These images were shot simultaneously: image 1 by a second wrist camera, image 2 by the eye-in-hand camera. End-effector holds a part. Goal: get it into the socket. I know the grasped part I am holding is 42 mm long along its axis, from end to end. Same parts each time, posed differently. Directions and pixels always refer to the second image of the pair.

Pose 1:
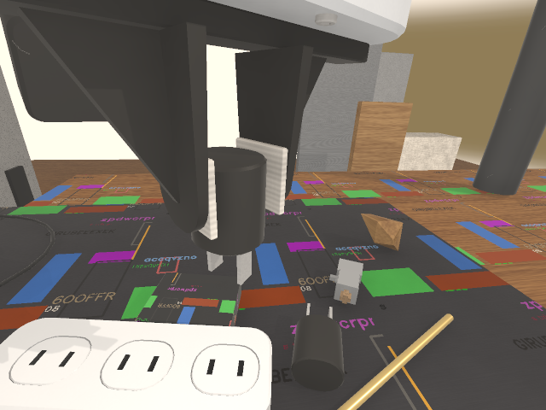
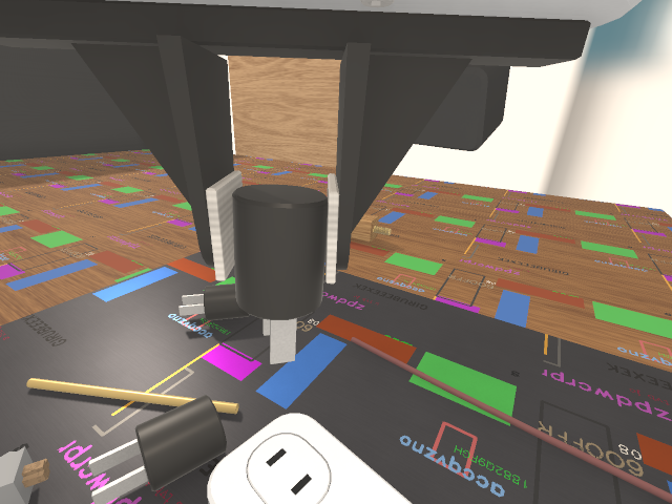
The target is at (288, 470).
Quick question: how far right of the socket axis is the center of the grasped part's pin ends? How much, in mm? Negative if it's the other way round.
-2
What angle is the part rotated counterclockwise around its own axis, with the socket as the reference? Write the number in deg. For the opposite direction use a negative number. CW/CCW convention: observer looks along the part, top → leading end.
-29
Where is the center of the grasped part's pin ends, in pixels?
(278, 347)
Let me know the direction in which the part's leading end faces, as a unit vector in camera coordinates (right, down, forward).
[-0.07, 0.93, 0.36]

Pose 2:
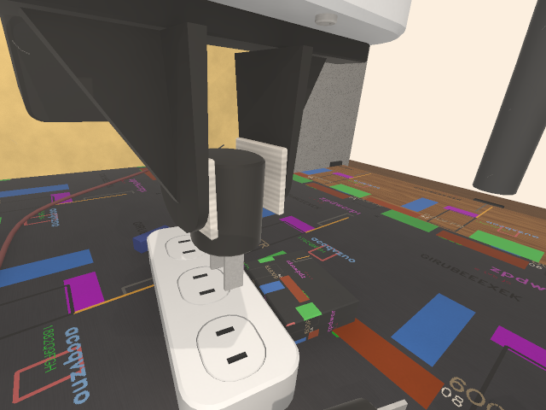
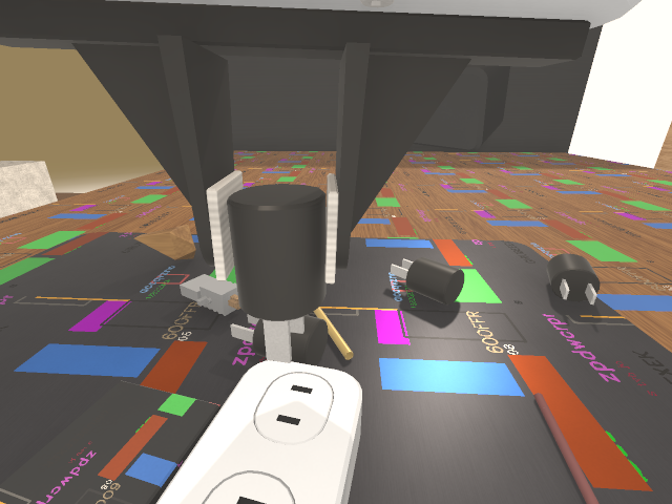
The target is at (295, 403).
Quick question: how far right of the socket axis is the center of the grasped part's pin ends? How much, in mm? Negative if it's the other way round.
-2
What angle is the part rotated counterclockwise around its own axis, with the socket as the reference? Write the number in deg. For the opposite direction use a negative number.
3
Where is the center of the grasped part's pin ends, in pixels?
(286, 345)
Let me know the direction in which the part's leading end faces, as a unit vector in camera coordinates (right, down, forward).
[0.00, 0.92, 0.40]

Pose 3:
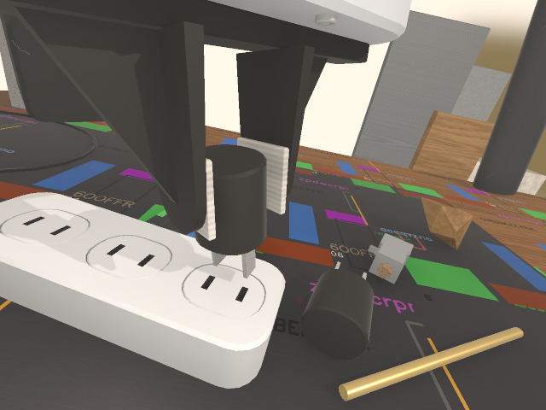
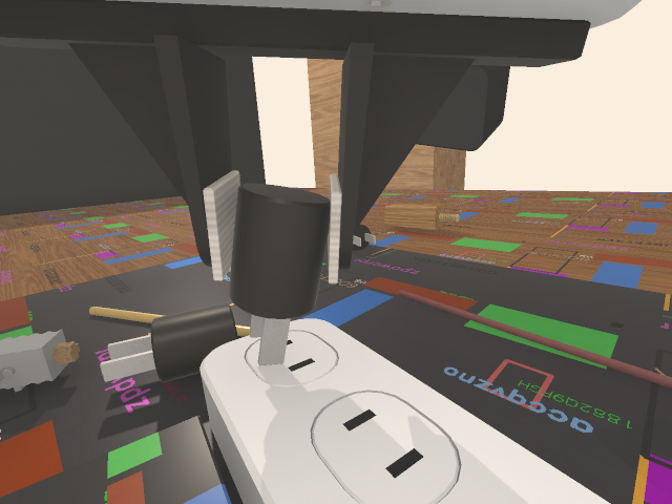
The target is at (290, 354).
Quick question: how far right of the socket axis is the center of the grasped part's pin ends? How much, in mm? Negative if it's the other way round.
-7
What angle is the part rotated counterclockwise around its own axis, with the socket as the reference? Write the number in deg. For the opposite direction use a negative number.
-11
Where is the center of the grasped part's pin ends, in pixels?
(265, 349)
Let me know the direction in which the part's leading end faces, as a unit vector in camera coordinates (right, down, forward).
[-0.17, 0.94, 0.30]

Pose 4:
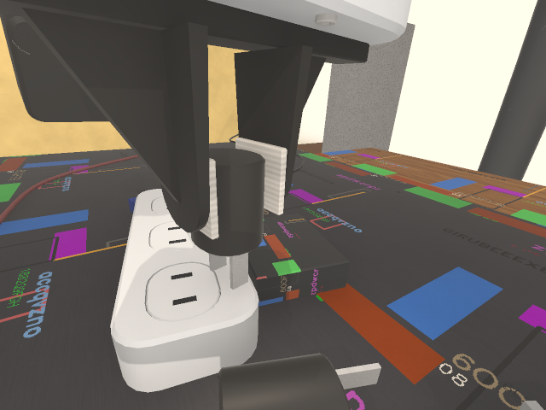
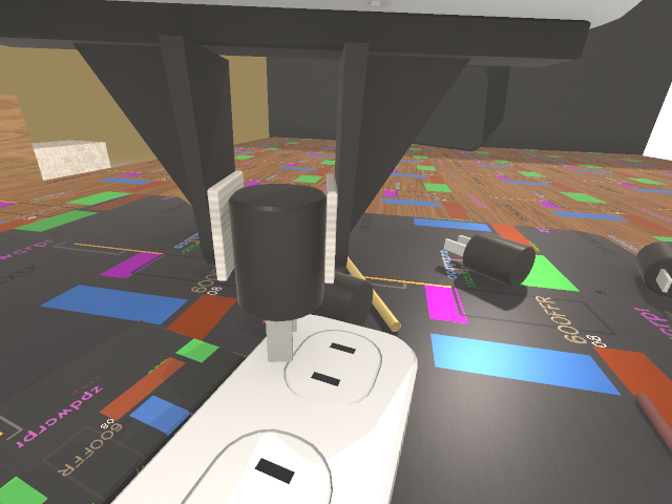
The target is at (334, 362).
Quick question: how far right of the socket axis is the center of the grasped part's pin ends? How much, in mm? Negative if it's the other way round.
-14
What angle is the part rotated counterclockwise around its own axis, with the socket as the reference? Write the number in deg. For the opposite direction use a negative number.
22
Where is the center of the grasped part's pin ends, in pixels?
(283, 344)
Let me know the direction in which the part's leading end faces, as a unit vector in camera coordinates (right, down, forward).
[-0.03, 0.91, 0.41]

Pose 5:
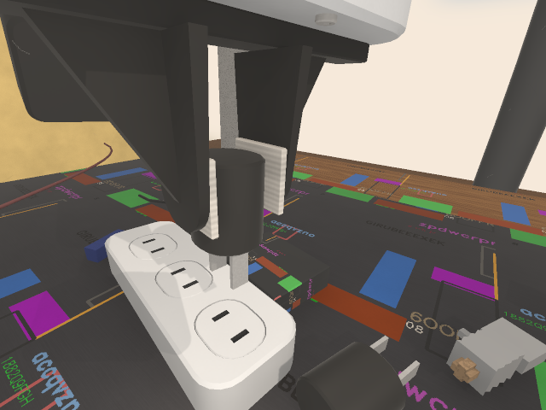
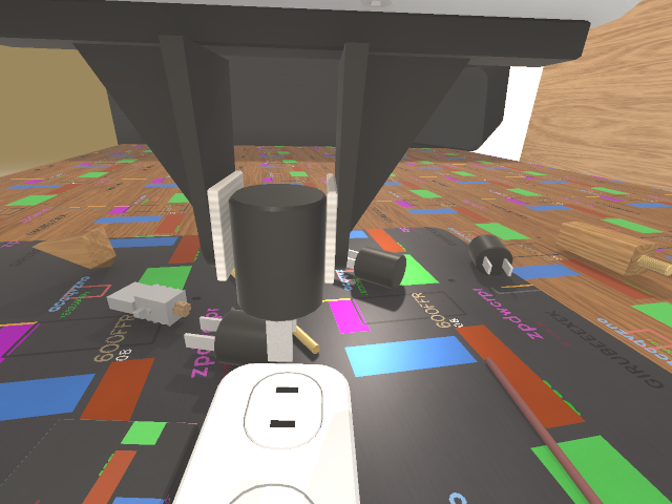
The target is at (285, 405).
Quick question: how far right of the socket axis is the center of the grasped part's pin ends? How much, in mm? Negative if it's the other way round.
0
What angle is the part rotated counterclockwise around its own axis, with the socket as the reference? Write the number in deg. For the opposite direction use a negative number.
0
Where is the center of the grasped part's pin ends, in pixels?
(283, 344)
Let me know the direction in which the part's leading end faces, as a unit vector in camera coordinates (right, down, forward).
[-0.03, 0.91, 0.41]

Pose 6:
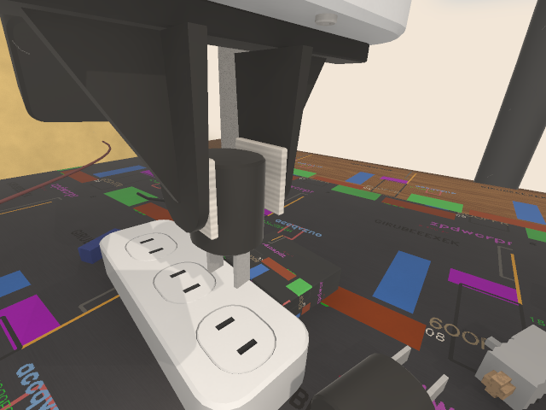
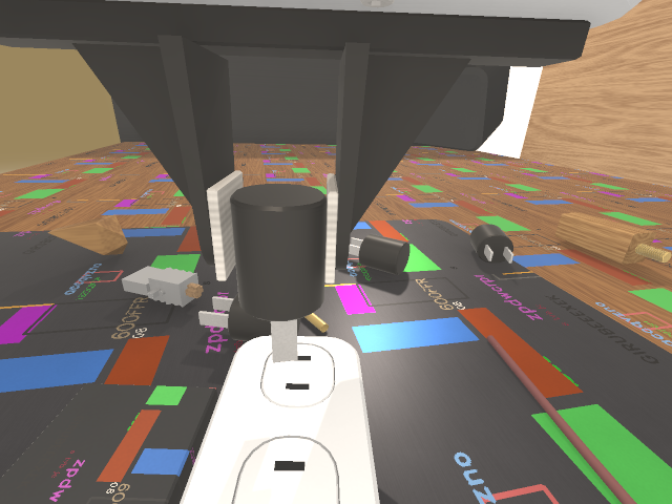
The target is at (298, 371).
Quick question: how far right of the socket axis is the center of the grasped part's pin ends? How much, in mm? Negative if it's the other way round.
-4
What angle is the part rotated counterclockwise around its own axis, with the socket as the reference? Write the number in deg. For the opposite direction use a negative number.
10
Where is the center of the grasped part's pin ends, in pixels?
(283, 344)
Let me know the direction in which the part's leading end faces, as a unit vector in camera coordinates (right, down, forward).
[-0.03, 0.91, 0.41]
